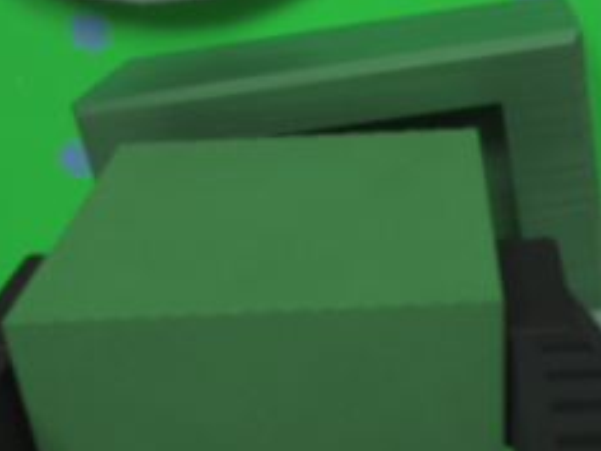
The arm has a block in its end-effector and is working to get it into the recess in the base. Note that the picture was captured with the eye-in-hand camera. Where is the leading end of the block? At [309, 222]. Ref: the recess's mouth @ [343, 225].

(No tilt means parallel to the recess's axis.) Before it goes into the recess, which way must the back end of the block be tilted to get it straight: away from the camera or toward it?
The back end must be tilted 4° toward the camera.
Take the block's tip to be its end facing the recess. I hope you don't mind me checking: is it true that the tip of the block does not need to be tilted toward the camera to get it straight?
Yes
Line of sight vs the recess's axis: 28°
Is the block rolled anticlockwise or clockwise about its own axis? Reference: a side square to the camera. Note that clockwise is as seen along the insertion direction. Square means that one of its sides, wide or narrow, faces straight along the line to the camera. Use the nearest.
Anticlockwise
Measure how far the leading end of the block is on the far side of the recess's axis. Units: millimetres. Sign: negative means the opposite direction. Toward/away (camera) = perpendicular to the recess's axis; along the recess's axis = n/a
-2.2
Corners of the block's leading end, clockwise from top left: [120, 144], [477, 128], [480, 294], [154, 309]
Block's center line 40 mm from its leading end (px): [275, 393]
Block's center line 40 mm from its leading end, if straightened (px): [256, 370]
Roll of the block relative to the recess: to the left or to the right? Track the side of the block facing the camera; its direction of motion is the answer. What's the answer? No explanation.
Right
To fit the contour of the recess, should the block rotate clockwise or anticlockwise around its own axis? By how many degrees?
Anticlockwise, 7°
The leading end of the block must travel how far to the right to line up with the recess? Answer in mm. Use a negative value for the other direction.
5.5
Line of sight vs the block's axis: 32°
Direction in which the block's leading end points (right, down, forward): [-0.04, -0.42, 0.91]
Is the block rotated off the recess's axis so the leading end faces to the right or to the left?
Left
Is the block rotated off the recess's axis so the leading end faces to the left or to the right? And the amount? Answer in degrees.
Left, 4°
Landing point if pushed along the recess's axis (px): [315, 205]
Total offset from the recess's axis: 5.9 mm
